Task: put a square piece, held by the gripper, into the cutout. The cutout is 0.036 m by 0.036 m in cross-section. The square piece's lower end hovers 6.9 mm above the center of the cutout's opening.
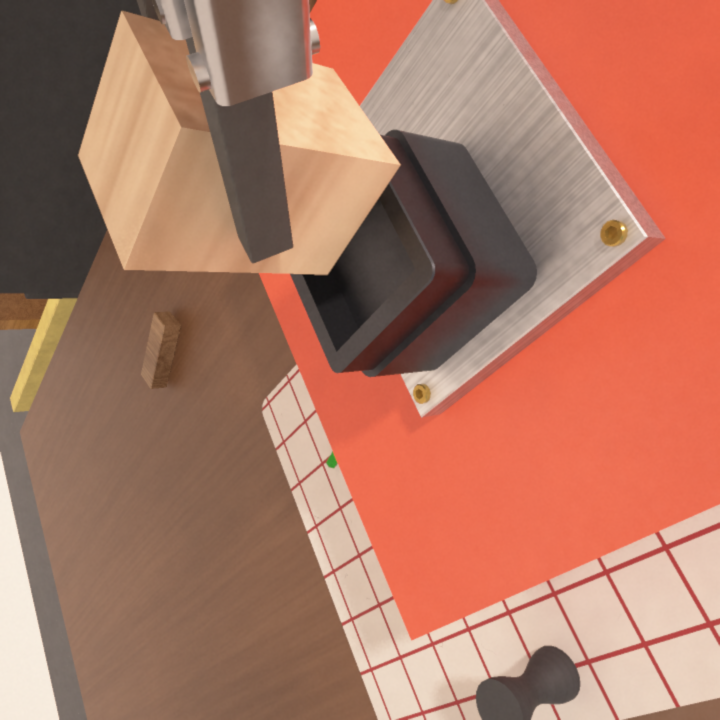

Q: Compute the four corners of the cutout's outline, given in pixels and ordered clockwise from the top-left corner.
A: [355, 154], [415, 269], [336, 352], [289, 245]
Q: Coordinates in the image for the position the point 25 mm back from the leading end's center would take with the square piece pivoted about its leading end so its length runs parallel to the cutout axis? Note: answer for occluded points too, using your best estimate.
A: [242, 160]
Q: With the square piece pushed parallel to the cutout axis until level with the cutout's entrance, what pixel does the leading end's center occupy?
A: [351, 176]
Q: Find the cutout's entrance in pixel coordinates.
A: [345, 256]
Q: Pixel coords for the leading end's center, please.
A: [330, 173]
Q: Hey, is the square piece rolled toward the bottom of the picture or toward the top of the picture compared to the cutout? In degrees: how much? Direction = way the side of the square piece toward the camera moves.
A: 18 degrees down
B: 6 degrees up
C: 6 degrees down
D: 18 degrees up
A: B
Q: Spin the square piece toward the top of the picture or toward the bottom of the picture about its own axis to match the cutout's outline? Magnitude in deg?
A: 6 degrees down
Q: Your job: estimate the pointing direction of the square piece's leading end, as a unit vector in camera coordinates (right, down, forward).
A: [0.75, -0.06, 0.66]
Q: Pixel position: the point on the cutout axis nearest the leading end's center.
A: [324, 255]
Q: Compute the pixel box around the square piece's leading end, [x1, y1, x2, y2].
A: [273, 68, 400, 274]
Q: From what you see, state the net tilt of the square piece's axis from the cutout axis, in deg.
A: 0
